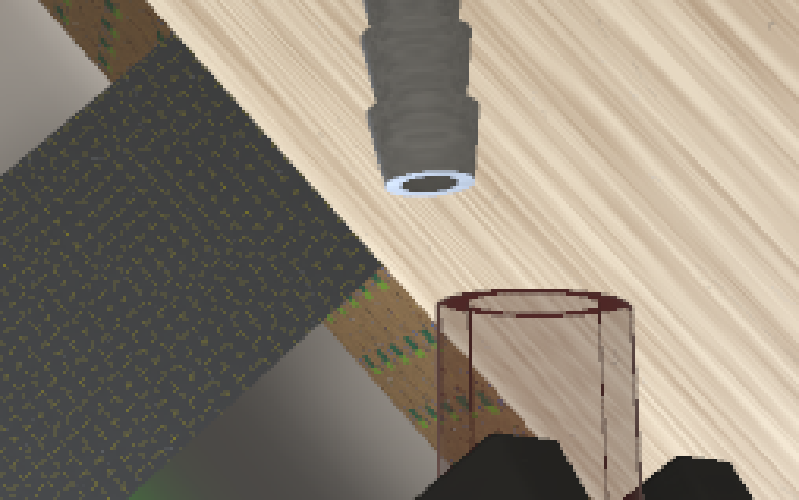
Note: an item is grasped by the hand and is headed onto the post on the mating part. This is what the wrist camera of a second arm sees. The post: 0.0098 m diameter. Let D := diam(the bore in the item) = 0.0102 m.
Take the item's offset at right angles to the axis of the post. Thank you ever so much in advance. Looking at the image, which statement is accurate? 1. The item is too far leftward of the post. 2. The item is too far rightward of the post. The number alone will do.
2
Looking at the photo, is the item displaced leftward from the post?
No
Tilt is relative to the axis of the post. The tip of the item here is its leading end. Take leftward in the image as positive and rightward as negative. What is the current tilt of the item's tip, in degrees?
-5°
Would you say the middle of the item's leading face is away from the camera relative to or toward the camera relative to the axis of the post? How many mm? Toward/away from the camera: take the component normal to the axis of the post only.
Toward, 5.5 mm
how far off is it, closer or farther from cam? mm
closer, 5.5 mm
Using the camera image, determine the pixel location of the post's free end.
(429, 184)
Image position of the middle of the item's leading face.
(533, 303)
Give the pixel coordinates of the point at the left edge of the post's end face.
(384, 188)
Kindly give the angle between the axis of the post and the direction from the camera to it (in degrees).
74°
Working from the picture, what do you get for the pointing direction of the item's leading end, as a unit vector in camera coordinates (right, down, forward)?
[0.04, -0.95, 0.31]
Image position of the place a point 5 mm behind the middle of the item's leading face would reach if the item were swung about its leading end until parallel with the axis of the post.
(540, 367)
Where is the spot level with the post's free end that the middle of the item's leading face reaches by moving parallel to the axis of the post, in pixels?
(516, 158)
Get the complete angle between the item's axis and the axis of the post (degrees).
6°
